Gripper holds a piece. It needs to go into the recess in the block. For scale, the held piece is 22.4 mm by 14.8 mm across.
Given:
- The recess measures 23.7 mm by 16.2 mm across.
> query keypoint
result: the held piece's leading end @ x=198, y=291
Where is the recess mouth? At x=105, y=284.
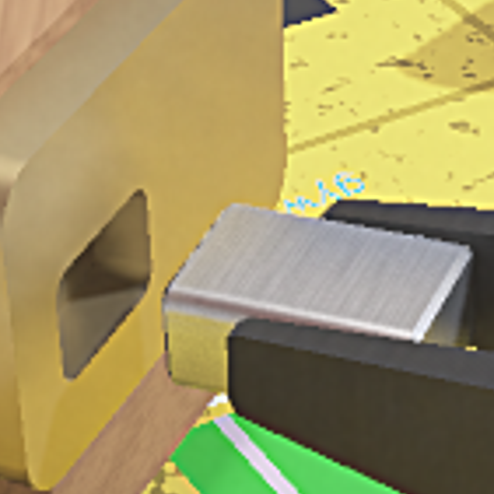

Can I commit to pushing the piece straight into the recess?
No. Swing the piece's rear end 2.4° toward the bottom of the picture, pivoting on its leading end. Move the piece 1.9 mm toward the bottom of the picture and 5.8 mm toward the viewer. Then slide it straight in.
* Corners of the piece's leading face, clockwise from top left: x=227, y=204, x=233, y=288, x=168, y=381, x=160, y=294
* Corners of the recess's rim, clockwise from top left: x=145, y=179, x=153, y=286, x=64, y=392, x=53, y=283
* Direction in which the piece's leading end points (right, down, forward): [-0.93, -0.18, 0.33]
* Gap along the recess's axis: 9.7 mm
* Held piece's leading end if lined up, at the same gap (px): x=176, y=302
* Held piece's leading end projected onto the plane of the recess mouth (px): x=128, y=274
